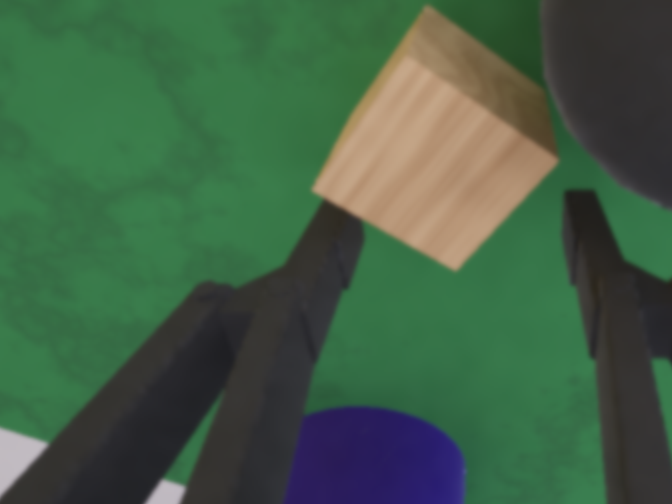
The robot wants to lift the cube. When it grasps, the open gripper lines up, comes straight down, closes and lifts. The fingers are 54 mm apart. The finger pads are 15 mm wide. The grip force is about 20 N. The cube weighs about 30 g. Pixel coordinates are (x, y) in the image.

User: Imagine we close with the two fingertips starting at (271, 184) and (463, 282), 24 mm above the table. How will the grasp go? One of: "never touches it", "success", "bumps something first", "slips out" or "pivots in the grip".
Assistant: never touches it
